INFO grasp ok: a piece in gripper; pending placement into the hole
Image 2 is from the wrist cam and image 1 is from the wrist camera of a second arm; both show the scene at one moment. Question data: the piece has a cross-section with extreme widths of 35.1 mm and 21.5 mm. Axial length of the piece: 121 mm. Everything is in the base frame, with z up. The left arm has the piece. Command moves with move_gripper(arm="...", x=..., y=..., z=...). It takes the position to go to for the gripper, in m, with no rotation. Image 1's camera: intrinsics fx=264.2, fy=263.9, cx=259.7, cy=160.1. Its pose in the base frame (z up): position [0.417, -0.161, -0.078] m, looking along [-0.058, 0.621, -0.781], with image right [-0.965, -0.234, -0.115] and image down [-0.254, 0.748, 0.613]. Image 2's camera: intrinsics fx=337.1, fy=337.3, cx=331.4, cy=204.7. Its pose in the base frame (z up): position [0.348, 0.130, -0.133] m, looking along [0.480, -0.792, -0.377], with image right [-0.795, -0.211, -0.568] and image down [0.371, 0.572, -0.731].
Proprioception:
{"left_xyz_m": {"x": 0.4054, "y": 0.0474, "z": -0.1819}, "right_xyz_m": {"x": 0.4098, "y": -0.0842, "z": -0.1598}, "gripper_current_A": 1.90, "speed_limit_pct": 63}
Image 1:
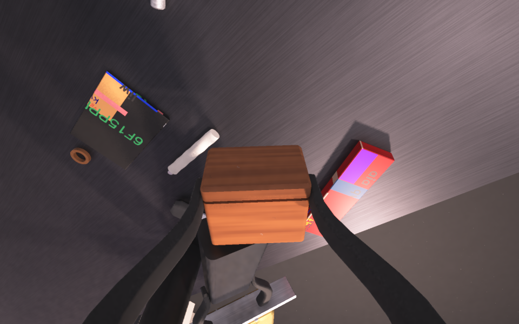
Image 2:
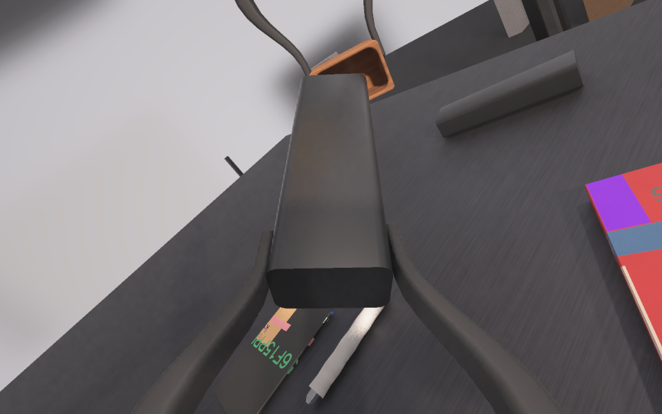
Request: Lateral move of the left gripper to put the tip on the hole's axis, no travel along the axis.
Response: move_gripper(arm="left", x=0.3946, y=0.0446, z=-0.1831)
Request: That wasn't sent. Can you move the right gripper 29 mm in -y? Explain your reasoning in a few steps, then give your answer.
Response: Now at {"x": 0.4098, "y": -0.0842, "z": -0.1598}
Move by {"x": 0.0000, "y": -0.0290, "z": 0.0000}
x: 0.4098 + 0.0000 = 0.4098
y: -0.0842 - 0.0290 = -0.1132
z: -0.1598 + 0.0000 = -0.1598
Answer: move_gripper(arm="right", x=0.4098, y=-0.1132, z=-0.1598)
